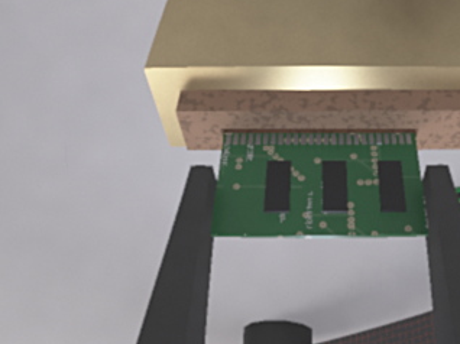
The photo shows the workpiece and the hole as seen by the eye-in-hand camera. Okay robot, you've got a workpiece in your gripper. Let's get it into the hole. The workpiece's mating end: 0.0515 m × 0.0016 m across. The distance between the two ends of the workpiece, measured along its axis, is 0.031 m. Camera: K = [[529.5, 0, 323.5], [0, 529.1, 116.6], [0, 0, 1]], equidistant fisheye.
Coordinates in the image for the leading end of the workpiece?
(319, 134)
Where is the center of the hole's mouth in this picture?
(319, 133)
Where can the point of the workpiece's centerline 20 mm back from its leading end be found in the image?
(319, 197)
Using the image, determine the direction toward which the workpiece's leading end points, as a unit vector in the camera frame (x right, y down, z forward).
[-0.01, -0.76, 0.65]
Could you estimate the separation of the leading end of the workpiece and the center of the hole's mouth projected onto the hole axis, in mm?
1.0
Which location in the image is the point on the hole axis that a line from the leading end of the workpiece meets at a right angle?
(319, 136)
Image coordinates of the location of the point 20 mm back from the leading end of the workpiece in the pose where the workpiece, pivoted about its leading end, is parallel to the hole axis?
(319, 197)
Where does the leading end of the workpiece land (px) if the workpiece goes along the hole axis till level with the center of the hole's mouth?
(319, 131)
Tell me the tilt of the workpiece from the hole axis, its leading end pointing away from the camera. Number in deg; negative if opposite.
0
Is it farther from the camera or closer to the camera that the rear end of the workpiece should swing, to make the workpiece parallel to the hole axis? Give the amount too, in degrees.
0°
